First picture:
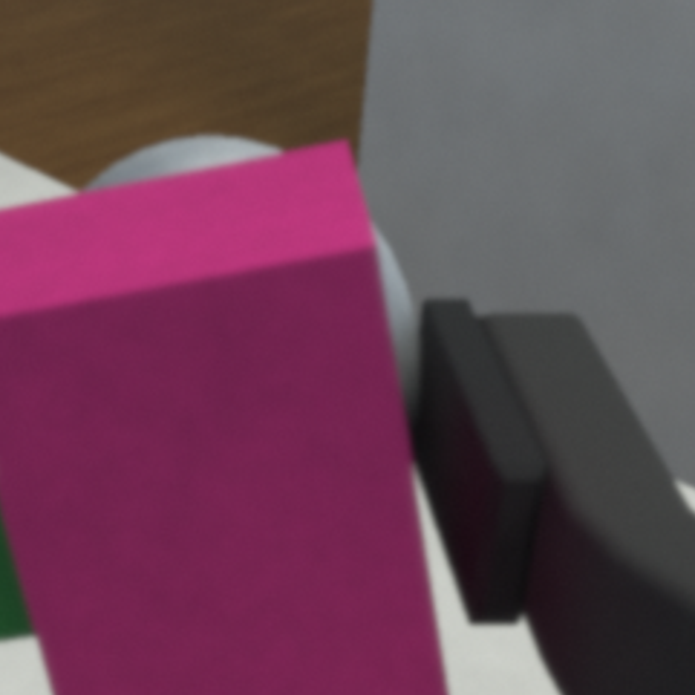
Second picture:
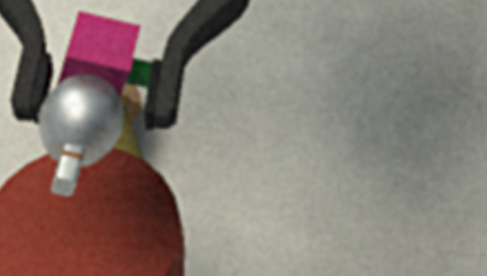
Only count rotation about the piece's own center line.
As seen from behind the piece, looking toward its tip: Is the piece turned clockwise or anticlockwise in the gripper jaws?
Anticlockwise

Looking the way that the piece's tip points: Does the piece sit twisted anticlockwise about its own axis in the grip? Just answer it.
Yes

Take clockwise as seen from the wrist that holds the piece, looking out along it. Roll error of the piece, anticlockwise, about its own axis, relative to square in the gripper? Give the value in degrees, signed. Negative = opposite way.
13
